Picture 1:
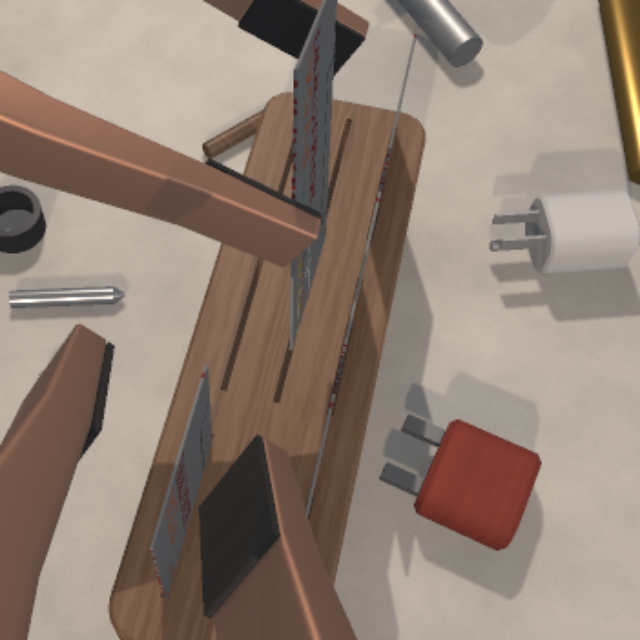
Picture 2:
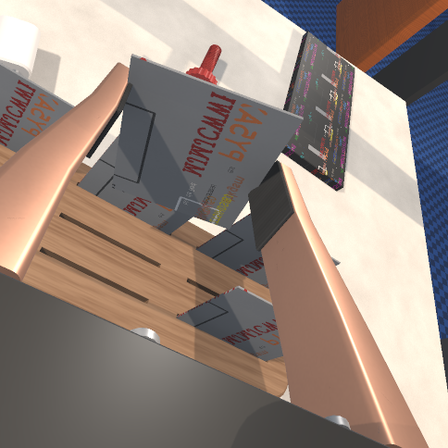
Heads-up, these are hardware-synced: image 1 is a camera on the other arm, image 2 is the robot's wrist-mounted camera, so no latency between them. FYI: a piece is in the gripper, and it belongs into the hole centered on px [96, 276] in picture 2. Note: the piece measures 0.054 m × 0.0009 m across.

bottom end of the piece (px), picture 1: [308, 290]
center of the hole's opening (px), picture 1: [243, 320]
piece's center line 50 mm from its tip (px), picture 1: [313, 146]
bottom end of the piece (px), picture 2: [171, 208]
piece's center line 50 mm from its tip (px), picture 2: [194, 149]
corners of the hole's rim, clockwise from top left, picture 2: [42, 246], [148, 299], [147, 303], [39, 251]
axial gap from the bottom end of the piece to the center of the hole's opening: 4.33 cm
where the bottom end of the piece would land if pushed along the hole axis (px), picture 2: [129, 241]
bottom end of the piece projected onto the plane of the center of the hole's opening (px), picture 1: [299, 355]
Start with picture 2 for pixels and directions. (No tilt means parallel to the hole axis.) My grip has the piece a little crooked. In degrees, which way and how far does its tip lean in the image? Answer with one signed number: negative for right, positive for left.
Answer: -18°
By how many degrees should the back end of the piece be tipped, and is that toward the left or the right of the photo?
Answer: 18°, toward the right.
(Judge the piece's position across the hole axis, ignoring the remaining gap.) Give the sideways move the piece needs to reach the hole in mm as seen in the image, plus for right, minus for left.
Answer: -13.6 mm
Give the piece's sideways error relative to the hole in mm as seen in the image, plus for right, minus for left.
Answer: +13.6 mm
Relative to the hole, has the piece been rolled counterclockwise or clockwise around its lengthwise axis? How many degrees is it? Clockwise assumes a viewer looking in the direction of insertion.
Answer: counterclockwise, 1°
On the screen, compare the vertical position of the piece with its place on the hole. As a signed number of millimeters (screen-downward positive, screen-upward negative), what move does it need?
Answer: +19.4 mm
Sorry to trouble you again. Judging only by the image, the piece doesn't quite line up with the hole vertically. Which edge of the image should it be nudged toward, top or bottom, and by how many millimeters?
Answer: Bottom, 19.4 mm
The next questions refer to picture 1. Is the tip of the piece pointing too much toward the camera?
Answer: Yes
